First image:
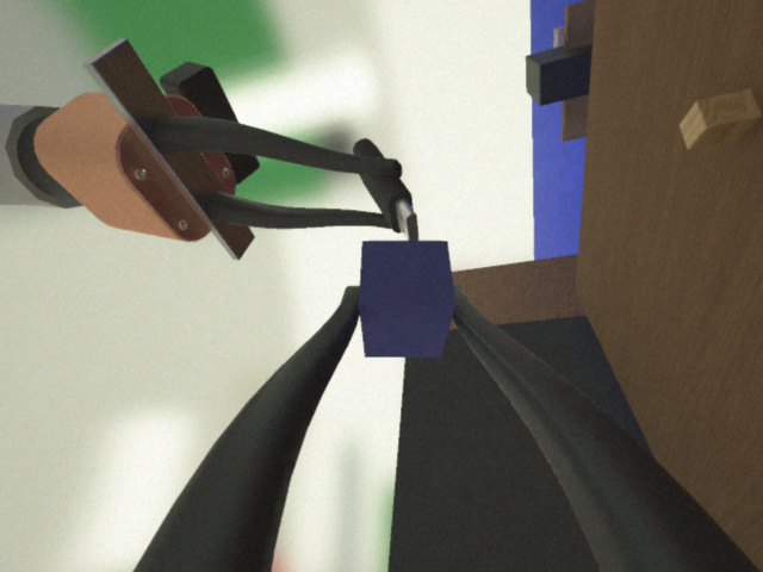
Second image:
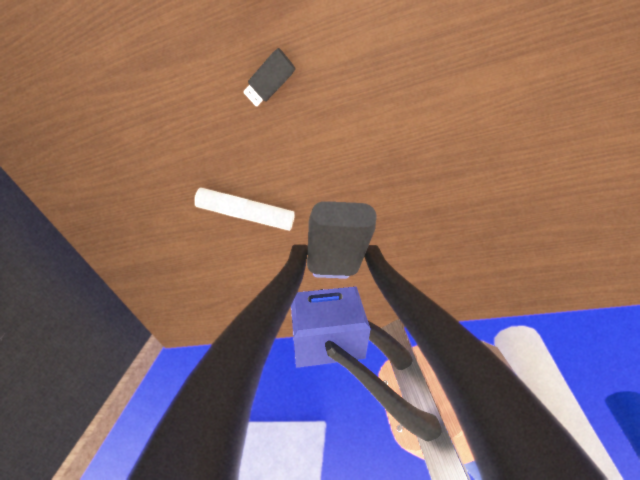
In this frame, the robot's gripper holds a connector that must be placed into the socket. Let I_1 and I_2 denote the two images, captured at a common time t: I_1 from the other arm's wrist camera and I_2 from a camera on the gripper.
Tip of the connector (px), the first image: (413, 229)
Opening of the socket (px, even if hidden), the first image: (419, 269)
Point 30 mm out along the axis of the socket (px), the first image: (416, 215)
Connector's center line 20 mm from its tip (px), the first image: (392, 199)
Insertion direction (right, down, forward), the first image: [-0.01, 0.82, -0.57]
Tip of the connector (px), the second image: (331, 273)
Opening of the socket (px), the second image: (325, 297)
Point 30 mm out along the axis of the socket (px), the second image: (326, 253)
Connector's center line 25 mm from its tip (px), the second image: (336, 250)
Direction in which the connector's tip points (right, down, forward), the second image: [-0.05, 0.49, 0.87]
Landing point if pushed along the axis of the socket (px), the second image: (330, 299)
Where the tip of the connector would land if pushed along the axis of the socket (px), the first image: (415, 266)

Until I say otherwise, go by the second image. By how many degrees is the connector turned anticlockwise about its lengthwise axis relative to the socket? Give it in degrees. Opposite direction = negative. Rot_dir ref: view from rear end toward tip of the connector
-9

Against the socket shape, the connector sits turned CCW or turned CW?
CW

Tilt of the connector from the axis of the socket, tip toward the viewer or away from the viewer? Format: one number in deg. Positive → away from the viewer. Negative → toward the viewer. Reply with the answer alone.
24

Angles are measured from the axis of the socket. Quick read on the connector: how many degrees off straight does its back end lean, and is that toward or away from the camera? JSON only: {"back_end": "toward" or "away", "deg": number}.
{"back_end": "toward", "deg": 24}

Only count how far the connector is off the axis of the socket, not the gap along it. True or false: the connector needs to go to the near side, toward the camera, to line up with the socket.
False

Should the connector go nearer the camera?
No

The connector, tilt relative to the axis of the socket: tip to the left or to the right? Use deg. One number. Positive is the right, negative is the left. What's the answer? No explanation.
-4

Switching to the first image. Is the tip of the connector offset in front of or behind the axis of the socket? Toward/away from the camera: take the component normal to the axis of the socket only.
In front

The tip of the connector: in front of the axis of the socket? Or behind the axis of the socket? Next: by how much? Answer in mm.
2.6 mm in front
